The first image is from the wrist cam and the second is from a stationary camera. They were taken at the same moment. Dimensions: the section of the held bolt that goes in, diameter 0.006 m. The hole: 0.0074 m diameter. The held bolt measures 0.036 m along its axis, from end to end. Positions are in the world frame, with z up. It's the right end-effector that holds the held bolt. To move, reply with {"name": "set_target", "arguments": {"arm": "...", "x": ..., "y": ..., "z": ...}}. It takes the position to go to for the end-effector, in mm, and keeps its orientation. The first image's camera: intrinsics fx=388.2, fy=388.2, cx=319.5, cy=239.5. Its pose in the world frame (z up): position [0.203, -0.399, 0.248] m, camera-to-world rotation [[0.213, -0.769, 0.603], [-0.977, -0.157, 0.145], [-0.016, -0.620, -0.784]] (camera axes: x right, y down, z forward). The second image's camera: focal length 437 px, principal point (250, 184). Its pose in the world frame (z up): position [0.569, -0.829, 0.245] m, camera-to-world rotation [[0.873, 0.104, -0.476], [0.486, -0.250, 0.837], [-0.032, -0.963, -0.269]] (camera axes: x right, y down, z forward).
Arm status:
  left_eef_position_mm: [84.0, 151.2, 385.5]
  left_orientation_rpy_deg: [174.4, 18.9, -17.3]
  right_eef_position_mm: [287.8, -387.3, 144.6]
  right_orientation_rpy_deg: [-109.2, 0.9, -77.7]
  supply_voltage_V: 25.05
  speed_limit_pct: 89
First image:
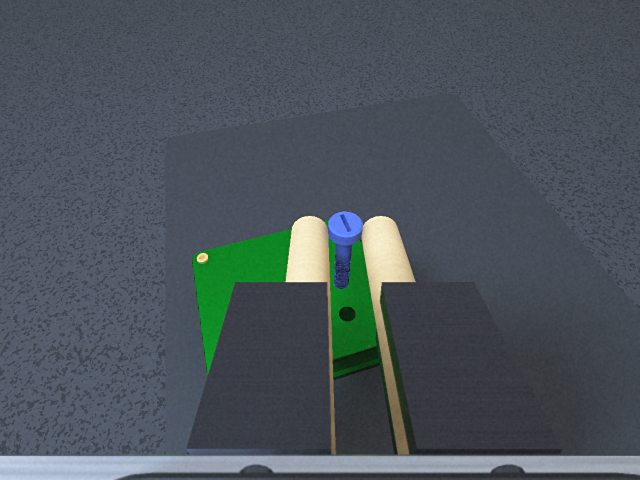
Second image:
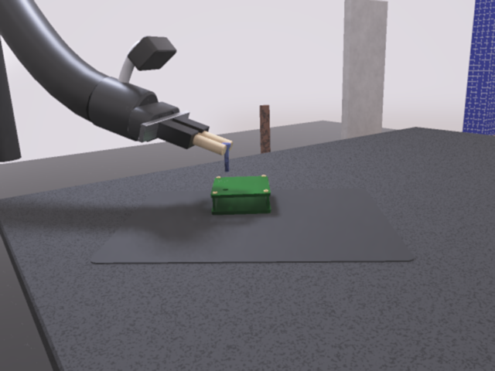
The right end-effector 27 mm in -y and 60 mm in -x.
{"name": "set_target", "arguments": {"arm": "right", "x": 227.8, "y": -414.3, "z": 144.6}}
